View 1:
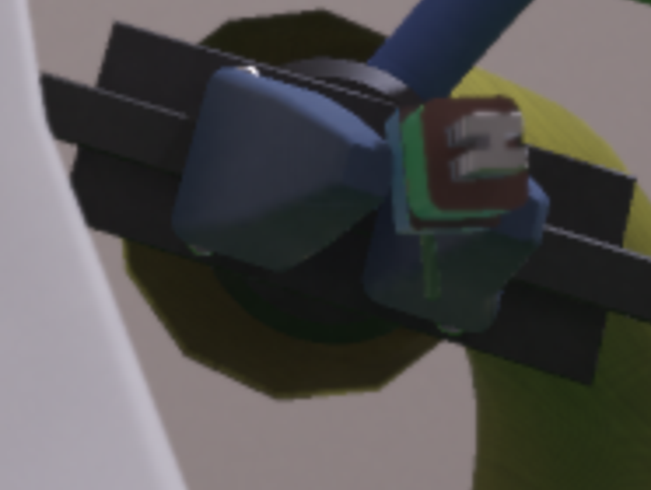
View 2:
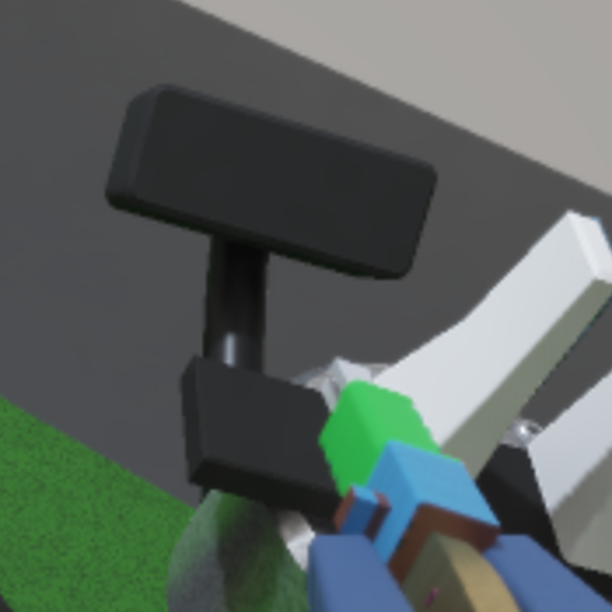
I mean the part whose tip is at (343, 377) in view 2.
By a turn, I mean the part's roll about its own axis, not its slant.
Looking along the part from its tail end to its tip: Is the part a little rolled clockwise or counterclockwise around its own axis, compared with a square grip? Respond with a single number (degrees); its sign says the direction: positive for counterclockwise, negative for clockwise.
-19
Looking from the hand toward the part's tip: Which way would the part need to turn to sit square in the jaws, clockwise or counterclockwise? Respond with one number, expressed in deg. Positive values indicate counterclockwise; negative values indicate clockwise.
19
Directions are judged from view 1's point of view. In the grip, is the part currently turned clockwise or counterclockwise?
Counterclockwise
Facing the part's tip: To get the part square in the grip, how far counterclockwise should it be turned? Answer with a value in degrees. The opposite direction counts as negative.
-19
